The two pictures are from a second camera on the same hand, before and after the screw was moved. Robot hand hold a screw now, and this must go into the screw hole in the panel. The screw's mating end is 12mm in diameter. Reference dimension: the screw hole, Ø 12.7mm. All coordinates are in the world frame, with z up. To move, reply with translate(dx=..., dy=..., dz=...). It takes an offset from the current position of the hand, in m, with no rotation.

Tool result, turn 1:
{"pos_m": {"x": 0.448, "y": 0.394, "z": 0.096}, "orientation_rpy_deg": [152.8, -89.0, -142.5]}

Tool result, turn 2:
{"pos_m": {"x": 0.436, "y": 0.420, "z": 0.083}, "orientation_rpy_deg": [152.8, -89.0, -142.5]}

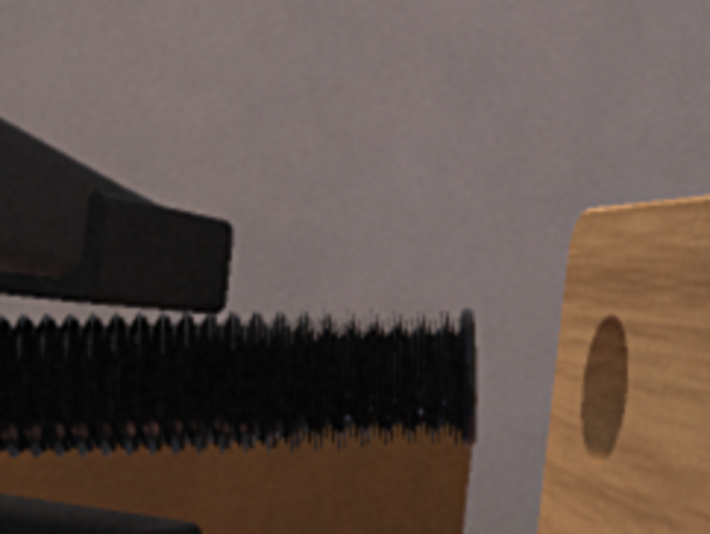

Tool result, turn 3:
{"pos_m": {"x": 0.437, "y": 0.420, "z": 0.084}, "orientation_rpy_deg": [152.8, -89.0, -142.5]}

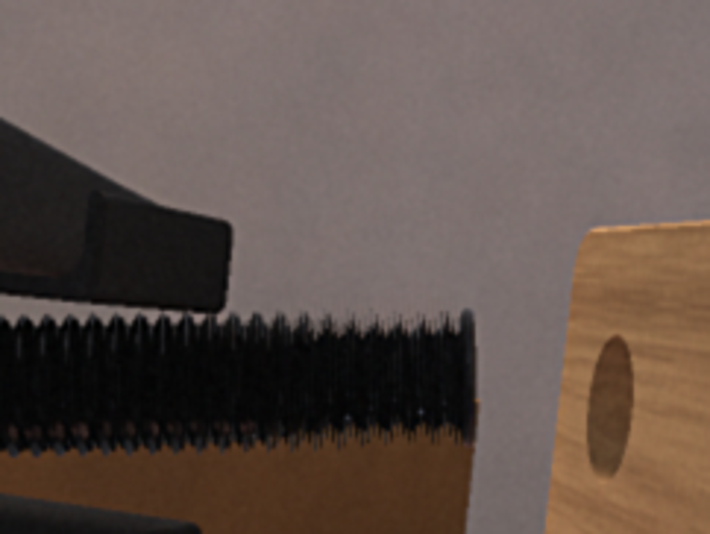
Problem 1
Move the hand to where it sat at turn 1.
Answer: translate(dx=0.011, dy=-0.026, dz=0.012)
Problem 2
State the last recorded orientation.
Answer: [152.8, -89.0, -142.5]
